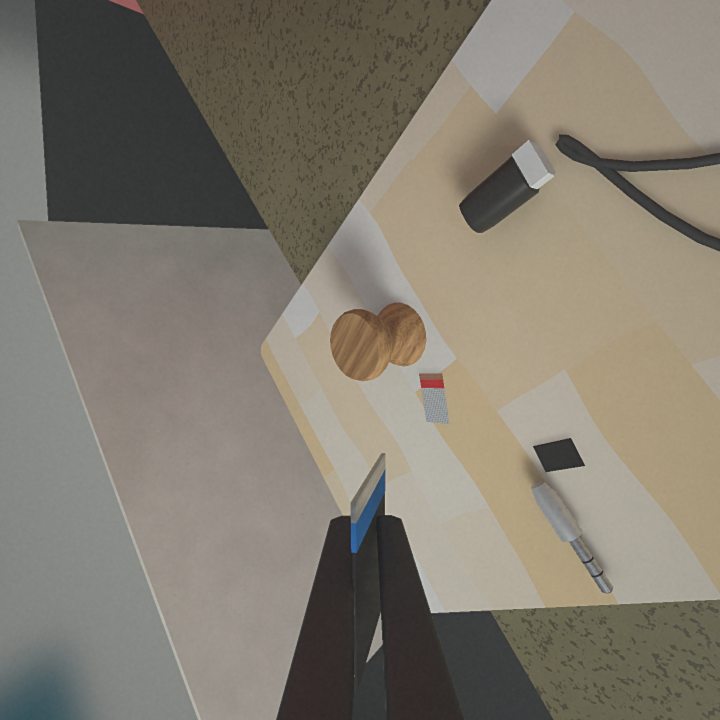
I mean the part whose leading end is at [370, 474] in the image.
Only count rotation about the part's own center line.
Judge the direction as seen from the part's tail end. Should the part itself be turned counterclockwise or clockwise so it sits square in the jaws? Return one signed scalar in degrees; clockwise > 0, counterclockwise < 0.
16
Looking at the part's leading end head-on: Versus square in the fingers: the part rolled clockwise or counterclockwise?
clockwise
